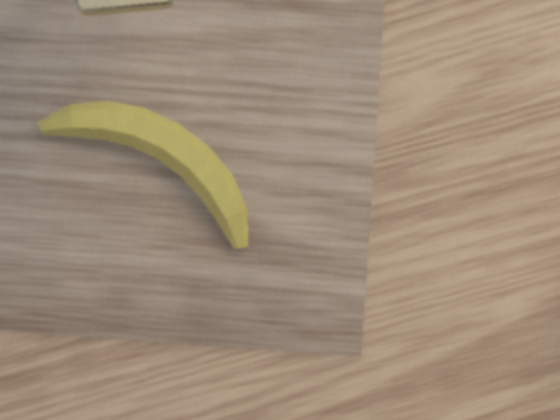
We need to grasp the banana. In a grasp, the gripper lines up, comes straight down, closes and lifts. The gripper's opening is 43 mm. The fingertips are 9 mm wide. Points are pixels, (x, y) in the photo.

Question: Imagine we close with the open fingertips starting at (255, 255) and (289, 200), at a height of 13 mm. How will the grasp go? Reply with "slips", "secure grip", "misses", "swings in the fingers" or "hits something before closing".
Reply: misses
